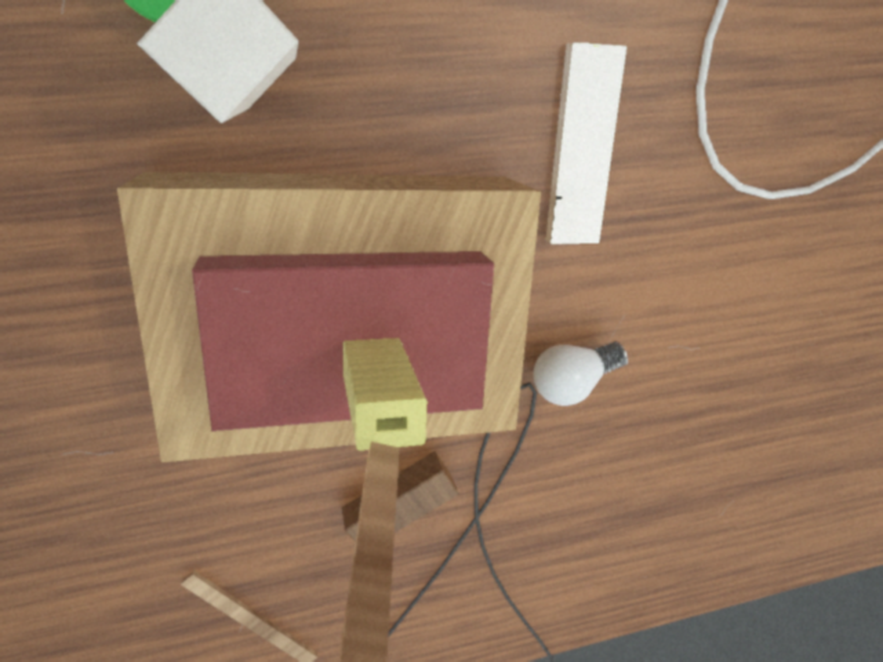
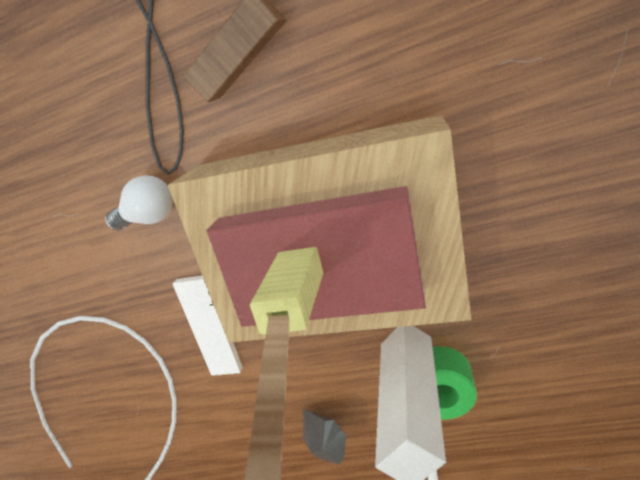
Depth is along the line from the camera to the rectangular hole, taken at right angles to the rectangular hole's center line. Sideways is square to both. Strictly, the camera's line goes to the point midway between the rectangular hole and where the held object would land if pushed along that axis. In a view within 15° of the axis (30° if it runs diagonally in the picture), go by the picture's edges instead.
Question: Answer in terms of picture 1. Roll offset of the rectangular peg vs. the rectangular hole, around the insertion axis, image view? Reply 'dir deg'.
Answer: cw 13
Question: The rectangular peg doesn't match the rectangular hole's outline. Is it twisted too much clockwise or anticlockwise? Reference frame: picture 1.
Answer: clockwise
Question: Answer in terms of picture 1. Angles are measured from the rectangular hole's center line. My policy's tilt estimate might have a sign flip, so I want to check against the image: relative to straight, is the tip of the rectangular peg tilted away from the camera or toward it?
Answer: The tip is tilted away from the camera.
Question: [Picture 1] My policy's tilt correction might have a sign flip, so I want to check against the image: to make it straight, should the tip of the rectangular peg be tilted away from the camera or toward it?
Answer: The tip should be tilted toward the camera.
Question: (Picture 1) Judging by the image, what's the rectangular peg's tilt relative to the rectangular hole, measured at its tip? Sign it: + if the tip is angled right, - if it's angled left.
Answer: 11°
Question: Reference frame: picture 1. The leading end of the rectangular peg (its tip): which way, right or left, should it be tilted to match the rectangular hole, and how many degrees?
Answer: Left, 11°
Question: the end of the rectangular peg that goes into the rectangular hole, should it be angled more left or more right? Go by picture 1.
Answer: left
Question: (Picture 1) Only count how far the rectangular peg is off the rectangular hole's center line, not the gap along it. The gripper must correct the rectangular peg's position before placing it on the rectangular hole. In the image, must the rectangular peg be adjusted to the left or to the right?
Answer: To the right
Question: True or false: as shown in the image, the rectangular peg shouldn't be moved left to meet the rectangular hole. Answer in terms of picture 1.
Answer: True
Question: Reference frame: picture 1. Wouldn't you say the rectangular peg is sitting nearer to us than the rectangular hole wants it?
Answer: No
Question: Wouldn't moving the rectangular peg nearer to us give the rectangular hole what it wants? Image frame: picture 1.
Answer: Yes
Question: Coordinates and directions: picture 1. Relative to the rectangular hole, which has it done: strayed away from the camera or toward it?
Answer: away
